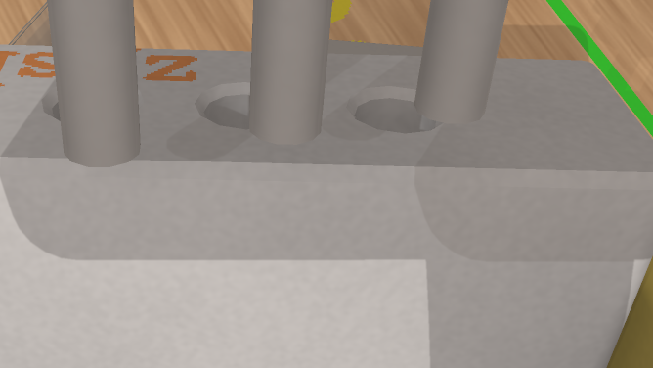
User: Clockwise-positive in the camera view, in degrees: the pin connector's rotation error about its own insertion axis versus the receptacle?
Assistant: -16°
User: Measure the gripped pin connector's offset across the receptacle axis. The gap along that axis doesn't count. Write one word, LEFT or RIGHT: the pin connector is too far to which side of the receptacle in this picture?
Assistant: RIGHT
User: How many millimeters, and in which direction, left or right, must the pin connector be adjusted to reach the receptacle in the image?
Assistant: 3 mm, left
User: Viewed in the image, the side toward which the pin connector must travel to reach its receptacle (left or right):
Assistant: Left
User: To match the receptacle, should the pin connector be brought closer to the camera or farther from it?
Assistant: Farther
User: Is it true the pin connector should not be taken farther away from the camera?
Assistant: No
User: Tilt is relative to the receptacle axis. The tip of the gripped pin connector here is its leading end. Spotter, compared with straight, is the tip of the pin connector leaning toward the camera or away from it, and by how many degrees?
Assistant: Toward the camera, 2°
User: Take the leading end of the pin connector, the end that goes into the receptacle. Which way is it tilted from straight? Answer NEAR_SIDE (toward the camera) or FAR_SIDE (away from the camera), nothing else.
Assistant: NEAR_SIDE
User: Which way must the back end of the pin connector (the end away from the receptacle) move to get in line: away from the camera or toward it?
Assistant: Toward it
